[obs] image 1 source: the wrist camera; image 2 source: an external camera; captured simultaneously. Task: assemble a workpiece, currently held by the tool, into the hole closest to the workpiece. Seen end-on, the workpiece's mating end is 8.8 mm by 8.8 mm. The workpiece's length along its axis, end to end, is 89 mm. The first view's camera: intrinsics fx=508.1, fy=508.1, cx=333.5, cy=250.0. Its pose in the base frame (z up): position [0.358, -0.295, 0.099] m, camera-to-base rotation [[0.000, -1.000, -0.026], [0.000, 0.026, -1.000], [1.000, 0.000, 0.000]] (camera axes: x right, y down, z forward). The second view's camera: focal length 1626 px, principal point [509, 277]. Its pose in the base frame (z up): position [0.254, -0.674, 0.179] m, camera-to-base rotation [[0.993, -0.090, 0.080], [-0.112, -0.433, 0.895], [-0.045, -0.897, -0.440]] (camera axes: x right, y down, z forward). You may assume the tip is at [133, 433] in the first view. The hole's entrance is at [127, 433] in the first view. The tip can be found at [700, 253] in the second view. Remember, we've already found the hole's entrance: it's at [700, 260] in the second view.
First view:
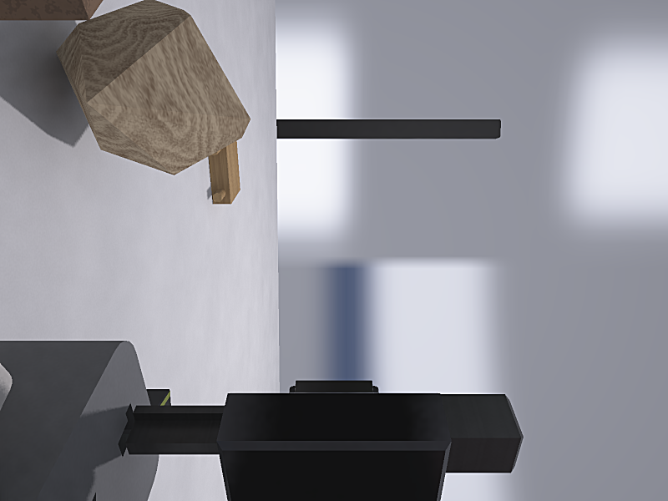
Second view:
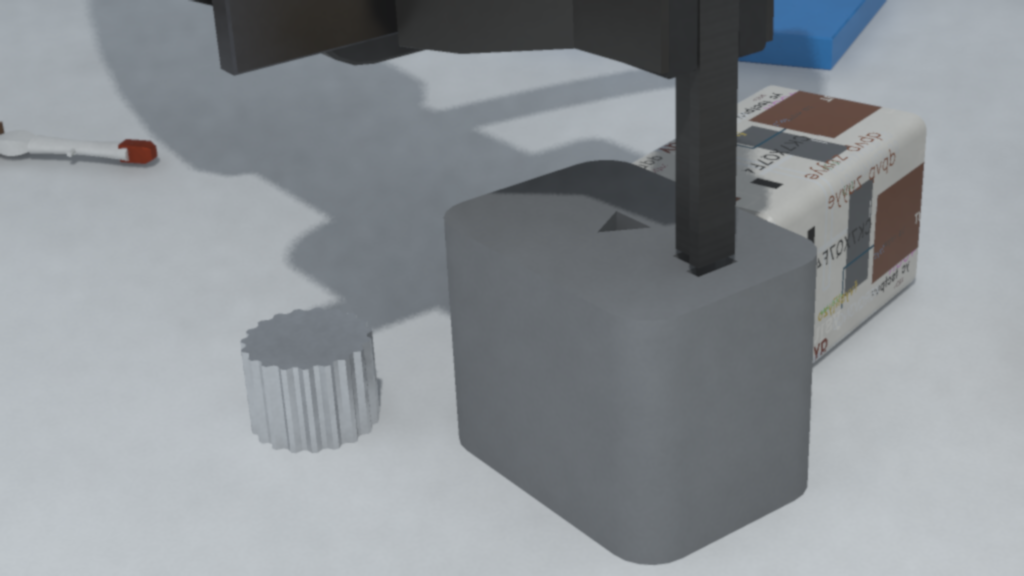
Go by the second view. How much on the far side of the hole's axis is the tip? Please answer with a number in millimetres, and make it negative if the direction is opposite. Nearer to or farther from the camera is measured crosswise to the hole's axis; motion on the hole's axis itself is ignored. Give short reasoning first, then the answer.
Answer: The second view: tip at [700, 253], hole at [700, 260]
The first view: tip at [133, 433], hole at [127, 433]
Let g be the gap along the axis, d the offset away from the second view's camera, and s the offset to the right in the second view
s ≈ 0.0 mm
In the second view it looks 1.3 mm out along the axis: 0.9 g + 0.43 d = 1.3
In the first view it looks 1.3 mm out along the axis: 0.93 g - 0.35 d - 0.05 s = 1.3
Solving: g = 1.4 mm, d = 0.1 mm
=> +0.1

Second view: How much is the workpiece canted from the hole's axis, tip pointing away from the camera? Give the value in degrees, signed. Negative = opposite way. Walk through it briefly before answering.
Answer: Tip at [700, 253]
30 mm back along its center line: [701, 96]
If it were straight, that would be at [701, 96]
The difference has a component of 0.0 px further from the camera
At about 1.98 px/mm, that's 0.0 / 1.98 = 0.0 mm
Its rear end leans asin(0.0 / 30) = 0° that way
=> 0

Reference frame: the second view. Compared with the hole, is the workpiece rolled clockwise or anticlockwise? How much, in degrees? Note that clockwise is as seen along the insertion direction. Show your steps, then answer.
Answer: Across its tip, its midline runs from [681, 260] to [718, 246]
Matched to the hole, that would run from [681, 260] to [718, 246]
So it's rolled about 0°
=> 0°

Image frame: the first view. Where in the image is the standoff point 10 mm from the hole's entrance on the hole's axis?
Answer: [170, 433]

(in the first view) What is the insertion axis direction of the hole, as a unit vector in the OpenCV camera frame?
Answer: [-1.00, 0.00, 0.00]

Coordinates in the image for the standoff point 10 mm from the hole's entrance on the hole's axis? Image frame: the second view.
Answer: [700, 210]

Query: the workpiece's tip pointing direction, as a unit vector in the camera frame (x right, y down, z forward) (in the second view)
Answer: [0.05, 0.90, 0.44]

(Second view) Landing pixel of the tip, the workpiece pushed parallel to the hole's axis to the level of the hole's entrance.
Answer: [700, 260]

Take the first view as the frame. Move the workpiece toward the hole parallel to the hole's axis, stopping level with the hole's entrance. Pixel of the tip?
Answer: [127, 433]

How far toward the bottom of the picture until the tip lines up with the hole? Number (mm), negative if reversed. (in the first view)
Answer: 0.0

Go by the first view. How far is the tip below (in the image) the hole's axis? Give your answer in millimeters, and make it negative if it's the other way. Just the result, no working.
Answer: 0.0
